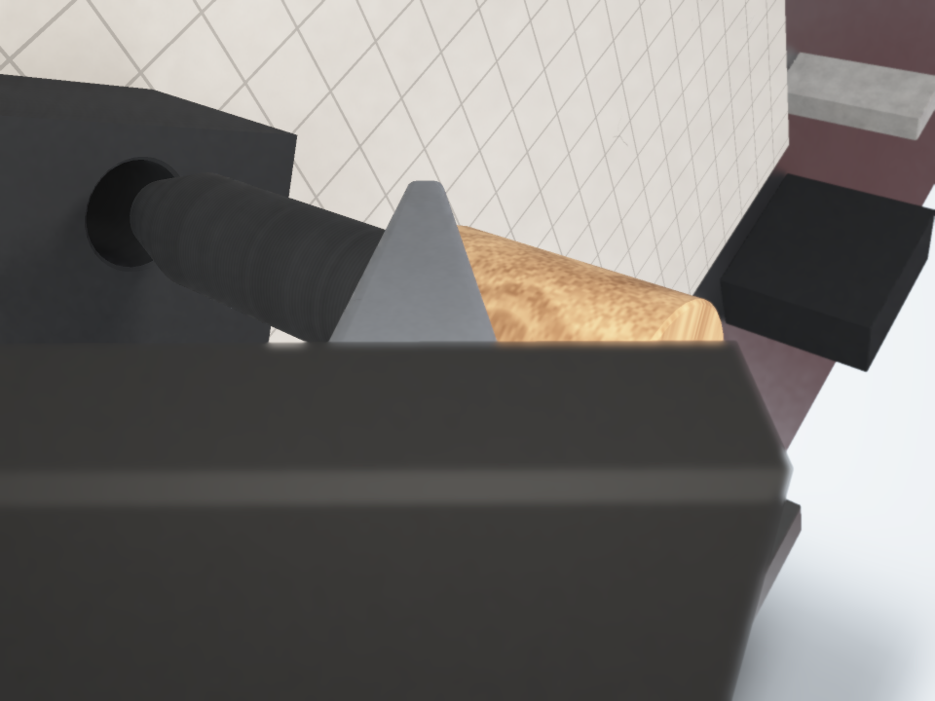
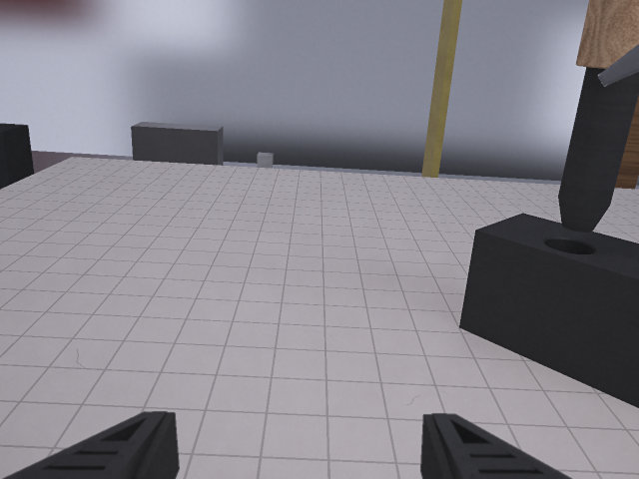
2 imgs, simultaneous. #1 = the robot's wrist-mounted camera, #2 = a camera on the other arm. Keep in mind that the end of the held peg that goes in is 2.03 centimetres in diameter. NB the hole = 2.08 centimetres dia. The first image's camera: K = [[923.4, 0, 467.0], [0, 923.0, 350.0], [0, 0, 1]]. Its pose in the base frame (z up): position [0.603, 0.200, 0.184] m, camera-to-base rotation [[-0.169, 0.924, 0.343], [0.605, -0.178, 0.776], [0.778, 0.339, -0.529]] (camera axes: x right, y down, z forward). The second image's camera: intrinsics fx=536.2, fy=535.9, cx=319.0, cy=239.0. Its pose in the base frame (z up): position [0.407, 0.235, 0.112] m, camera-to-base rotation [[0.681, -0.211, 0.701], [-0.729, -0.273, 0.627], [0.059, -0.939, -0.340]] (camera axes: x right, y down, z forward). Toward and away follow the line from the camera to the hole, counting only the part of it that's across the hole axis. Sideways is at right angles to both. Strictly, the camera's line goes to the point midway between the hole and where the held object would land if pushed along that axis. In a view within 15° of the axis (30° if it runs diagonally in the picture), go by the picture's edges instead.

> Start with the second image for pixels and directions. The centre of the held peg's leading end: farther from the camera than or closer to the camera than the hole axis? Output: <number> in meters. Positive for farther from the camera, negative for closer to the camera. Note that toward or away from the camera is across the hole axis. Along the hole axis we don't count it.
-0.003

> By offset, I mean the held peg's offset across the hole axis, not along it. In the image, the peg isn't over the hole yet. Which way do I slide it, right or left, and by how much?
Left, 1 mm

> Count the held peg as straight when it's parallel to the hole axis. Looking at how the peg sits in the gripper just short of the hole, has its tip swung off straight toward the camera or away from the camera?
Its tip has swung 2° away from the camera.

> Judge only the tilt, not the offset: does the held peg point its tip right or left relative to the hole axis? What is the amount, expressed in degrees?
0°

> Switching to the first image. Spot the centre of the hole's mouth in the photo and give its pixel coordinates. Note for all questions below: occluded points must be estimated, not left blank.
x=139, y=215

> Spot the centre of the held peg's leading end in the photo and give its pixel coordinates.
x=160, y=214

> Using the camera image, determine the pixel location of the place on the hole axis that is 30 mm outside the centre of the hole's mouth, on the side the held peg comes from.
x=242, y=261

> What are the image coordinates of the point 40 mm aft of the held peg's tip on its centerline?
x=312, y=274

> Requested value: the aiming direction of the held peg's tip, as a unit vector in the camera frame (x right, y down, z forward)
[-0.78, -0.31, 0.55]

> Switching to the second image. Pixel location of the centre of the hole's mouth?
x=569, y=245

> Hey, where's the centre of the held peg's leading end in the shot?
x=577, y=227

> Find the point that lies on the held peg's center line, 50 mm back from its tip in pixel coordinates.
x=605, y=109

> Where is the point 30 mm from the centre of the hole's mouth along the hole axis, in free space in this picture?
x=584, y=179

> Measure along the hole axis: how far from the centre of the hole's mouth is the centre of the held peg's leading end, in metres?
0.010 m

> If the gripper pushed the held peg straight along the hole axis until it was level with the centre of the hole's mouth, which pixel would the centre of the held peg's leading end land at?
x=572, y=248

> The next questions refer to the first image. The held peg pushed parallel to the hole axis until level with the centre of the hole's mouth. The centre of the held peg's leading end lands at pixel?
x=129, y=200

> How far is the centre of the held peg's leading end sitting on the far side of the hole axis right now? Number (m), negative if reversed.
-0.003

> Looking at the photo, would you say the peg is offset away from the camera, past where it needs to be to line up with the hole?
No
